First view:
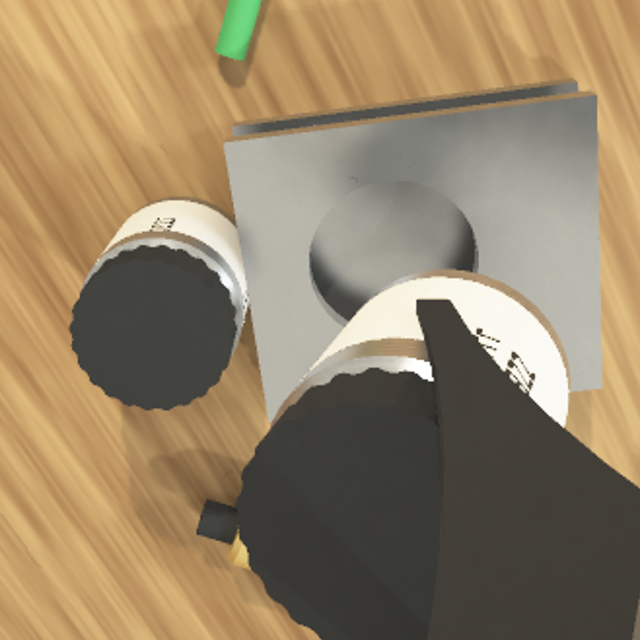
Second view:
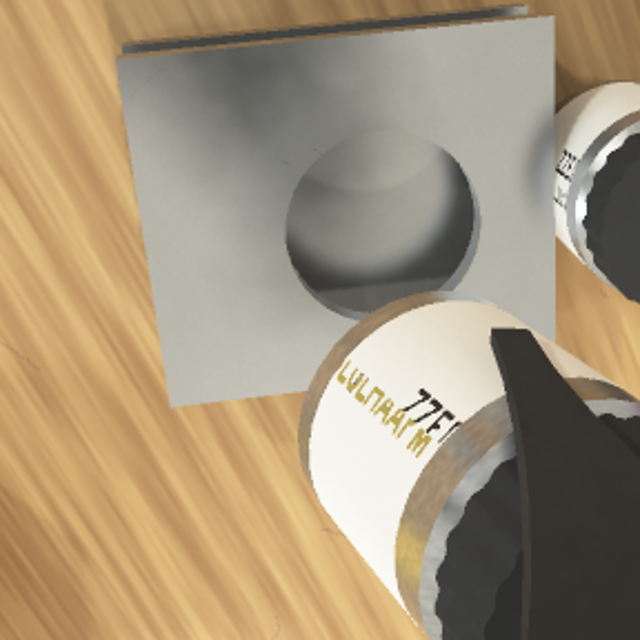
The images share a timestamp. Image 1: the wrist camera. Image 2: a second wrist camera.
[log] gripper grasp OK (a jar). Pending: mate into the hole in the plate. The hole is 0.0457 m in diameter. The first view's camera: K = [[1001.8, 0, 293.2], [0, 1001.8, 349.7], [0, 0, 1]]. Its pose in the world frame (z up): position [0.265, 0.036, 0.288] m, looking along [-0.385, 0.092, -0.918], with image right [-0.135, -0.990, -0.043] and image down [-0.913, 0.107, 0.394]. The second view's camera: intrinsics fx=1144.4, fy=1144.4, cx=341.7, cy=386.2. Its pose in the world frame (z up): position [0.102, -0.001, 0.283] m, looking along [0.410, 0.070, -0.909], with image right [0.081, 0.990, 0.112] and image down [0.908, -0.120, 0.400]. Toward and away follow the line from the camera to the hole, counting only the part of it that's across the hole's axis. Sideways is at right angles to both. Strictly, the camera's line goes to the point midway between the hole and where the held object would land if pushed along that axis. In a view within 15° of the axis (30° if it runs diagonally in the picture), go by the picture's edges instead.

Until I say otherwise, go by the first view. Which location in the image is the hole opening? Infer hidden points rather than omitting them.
(393, 263)
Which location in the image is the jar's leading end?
(453, 375)
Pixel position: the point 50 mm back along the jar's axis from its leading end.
(387, 509)
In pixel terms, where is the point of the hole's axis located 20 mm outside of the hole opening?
(397, 288)
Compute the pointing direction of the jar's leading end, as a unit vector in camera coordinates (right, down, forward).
[0.33, -0.36, 0.87]
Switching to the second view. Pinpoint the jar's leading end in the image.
(416, 411)
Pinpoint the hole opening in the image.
(383, 230)
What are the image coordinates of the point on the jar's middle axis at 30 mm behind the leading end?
(510, 498)
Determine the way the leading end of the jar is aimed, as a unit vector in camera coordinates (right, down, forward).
[-0.39, -0.39, 0.83]
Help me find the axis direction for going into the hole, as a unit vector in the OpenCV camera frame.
[-0.11, -0.40, 0.91]
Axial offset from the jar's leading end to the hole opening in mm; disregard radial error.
86 mm
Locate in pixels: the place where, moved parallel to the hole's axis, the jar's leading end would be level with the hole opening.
(352, 256)
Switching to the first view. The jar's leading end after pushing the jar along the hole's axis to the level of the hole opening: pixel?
(420, 241)
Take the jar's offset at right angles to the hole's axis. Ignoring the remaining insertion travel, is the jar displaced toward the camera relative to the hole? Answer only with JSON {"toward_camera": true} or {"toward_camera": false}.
{"toward_camera": true}
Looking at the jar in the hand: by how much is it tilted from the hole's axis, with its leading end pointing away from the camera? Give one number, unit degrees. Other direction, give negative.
5
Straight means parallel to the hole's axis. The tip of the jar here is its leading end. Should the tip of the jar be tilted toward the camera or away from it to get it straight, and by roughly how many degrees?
Toward the camera, 5°
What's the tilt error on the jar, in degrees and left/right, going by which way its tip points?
16° right
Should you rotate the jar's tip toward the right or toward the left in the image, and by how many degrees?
Toward the left, 16°
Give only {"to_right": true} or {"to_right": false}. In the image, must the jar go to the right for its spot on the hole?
{"to_right": false}
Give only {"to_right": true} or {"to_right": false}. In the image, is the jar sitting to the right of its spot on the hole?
{"to_right": true}
